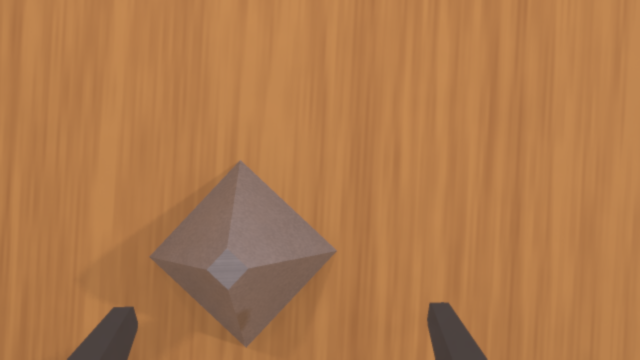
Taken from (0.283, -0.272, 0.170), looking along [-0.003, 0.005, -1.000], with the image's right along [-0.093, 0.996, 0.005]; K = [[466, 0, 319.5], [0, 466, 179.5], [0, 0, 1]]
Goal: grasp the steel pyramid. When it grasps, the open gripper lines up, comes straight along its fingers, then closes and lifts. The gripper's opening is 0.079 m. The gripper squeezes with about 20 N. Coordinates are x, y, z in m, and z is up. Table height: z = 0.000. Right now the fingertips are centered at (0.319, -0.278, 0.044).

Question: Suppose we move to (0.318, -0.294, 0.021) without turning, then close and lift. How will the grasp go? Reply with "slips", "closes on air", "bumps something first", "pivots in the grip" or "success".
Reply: slips

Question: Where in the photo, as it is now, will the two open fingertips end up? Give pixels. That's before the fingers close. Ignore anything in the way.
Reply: (114, 287) and (361, 283)
